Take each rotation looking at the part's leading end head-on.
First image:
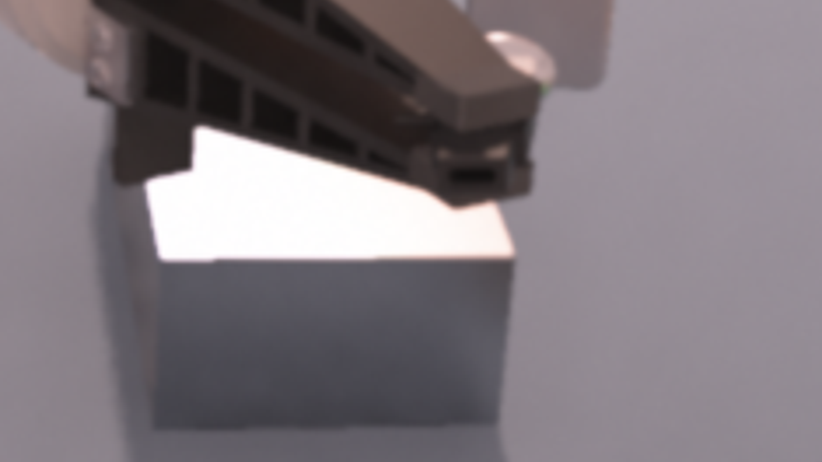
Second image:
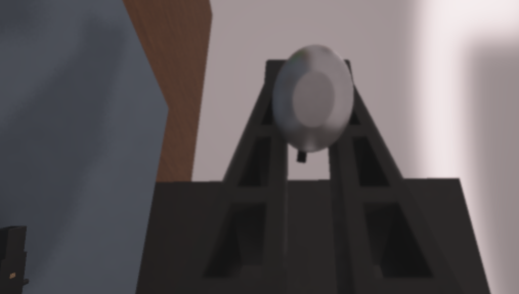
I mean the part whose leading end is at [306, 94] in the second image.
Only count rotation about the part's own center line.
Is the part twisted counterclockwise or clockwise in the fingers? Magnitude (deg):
counterclockwise, 7 degrees

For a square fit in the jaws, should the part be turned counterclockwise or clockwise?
clockwise

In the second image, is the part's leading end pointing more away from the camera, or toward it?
away
